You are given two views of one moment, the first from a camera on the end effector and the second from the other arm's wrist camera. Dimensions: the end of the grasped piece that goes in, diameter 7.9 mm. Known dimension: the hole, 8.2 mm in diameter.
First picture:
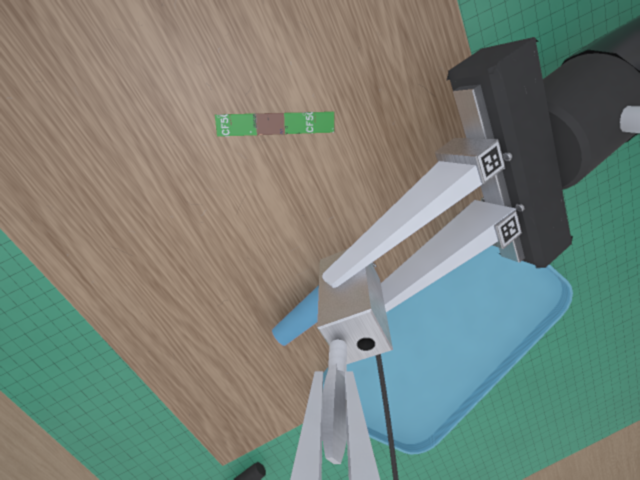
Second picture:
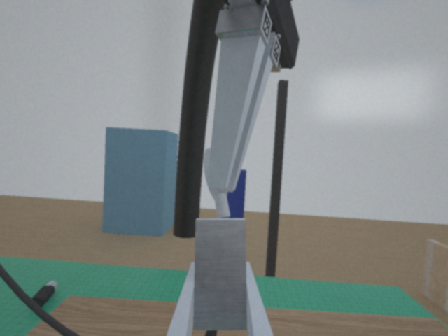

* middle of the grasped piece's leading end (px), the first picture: [338, 343]
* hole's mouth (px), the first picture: [366, 344]
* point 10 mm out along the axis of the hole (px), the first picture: [367, 361]
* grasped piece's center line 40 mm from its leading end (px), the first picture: [334, 438]
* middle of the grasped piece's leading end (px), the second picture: [224, 217]
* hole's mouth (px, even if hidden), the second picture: [213, 218]
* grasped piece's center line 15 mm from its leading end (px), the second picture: [219, 194]
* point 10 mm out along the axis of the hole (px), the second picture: [213, 201]
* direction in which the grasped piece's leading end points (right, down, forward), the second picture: [0.19, 0.92, -0.35]
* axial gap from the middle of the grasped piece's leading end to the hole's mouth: 1 mm
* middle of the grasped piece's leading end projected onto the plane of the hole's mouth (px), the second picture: [224, 219]
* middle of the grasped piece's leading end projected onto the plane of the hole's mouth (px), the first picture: [338, 341]

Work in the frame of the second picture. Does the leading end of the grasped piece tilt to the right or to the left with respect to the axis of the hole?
right

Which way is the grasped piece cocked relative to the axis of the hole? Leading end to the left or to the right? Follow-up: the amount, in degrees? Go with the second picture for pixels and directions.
right, 10.9 degrees

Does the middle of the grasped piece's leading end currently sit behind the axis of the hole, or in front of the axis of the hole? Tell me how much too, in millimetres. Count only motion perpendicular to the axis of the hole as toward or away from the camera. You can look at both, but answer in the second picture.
behind, 11 mm

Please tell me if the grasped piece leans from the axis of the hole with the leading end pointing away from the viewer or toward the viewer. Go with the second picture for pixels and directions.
toward

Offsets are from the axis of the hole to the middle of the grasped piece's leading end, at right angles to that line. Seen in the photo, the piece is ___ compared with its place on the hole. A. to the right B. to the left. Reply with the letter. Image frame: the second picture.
A
